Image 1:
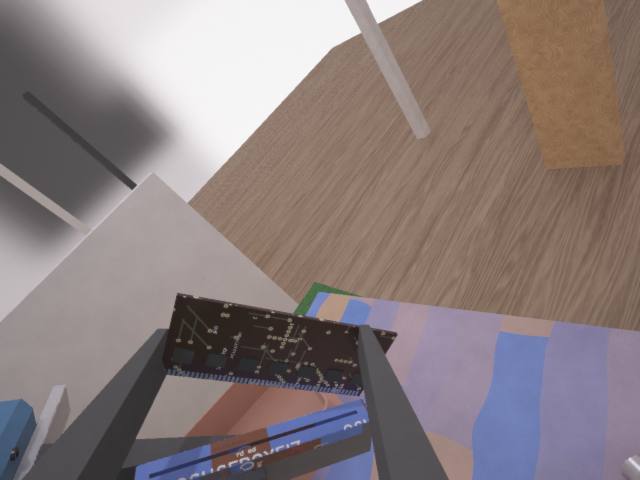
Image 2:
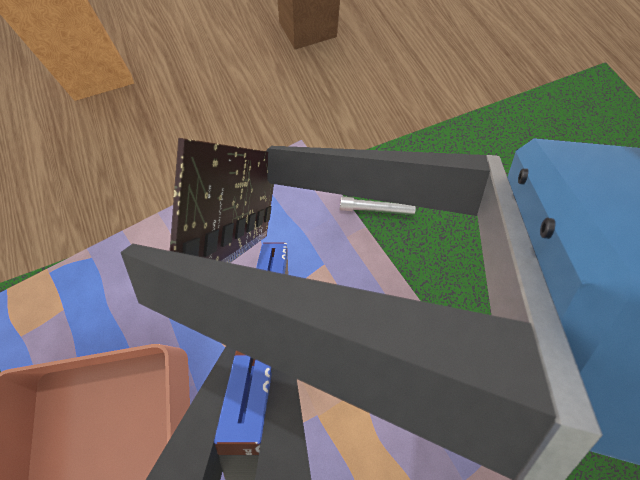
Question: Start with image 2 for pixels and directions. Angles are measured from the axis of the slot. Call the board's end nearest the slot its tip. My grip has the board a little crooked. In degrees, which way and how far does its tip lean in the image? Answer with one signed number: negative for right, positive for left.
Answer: 14°
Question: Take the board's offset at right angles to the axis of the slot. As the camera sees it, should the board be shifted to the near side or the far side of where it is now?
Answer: the near side
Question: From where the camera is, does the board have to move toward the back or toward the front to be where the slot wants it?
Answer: front
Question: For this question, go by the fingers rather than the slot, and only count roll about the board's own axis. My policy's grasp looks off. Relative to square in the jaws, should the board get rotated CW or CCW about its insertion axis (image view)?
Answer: CW
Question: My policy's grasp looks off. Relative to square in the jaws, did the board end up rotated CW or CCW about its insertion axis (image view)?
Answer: CCW
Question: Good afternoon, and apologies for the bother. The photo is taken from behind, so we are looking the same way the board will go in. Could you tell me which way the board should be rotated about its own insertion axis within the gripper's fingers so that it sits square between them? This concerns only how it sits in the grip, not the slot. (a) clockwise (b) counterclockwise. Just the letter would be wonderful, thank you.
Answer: a
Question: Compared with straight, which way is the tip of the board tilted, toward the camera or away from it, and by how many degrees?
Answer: Toward the camera, 16°
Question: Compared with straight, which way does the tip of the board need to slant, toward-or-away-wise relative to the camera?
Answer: Away from the camera
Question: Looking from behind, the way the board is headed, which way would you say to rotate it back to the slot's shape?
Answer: Counterclockwise.
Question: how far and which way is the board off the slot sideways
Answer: 9.2 mm left
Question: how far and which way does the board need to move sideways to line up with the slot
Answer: 9.2 mm right
